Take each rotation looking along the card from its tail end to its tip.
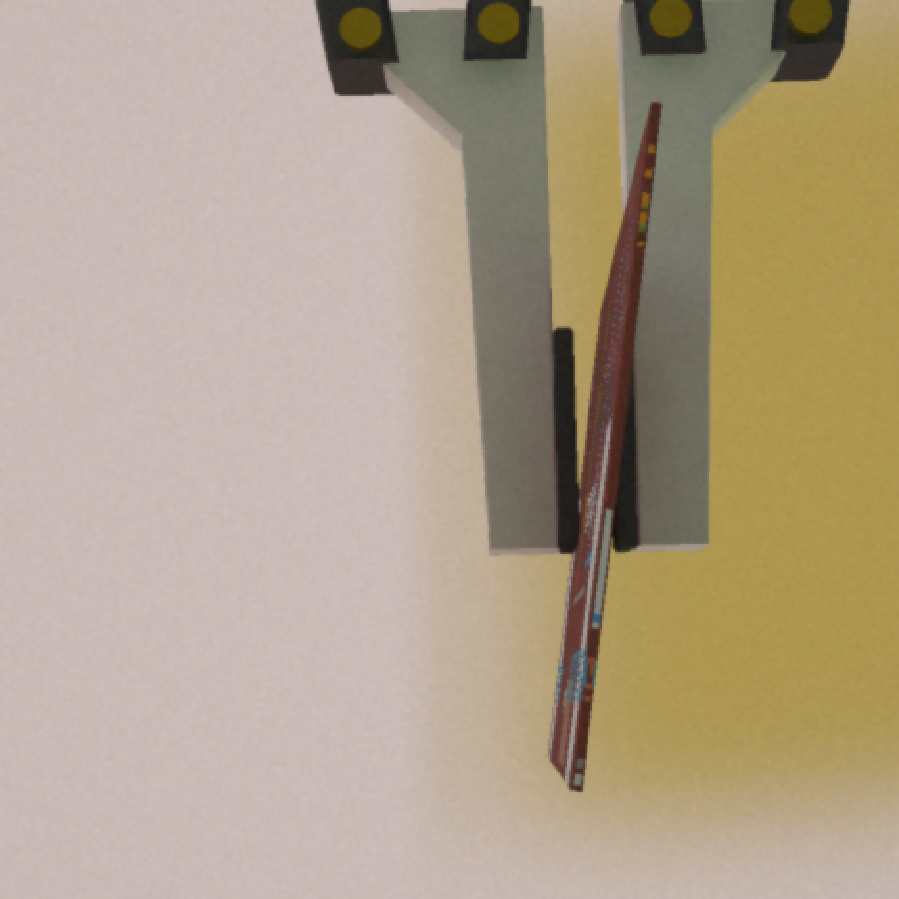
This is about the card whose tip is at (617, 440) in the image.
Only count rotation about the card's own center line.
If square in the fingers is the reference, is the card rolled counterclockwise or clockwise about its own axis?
counterclockwise
